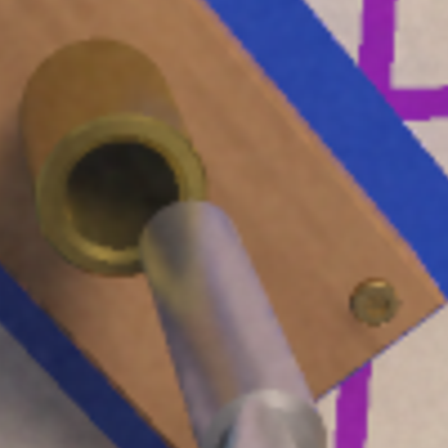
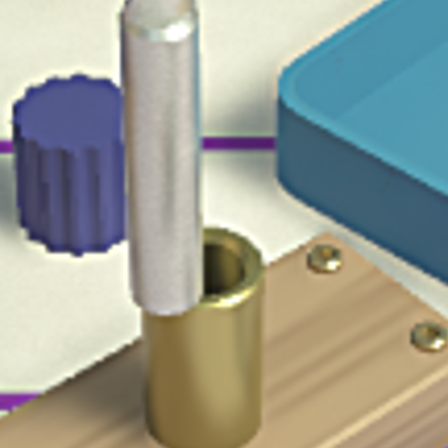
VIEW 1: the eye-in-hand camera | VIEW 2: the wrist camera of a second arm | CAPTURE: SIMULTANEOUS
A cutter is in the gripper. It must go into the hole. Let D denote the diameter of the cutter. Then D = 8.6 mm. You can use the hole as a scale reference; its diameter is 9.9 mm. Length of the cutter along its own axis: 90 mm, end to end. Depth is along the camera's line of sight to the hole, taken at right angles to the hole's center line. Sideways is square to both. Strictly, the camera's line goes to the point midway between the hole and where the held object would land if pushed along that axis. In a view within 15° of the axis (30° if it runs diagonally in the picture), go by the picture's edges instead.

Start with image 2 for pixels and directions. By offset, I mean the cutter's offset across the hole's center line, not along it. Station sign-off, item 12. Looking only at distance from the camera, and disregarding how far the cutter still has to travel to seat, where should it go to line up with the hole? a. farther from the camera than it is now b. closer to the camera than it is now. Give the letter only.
a
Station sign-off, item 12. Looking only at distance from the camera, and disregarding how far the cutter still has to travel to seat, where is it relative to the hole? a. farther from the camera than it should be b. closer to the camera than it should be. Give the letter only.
b
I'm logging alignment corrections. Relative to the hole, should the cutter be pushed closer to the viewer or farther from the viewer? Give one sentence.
It should be pushed farther from the viewer.
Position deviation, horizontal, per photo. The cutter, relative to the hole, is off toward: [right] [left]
Left
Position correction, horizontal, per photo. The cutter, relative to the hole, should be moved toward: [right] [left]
Right
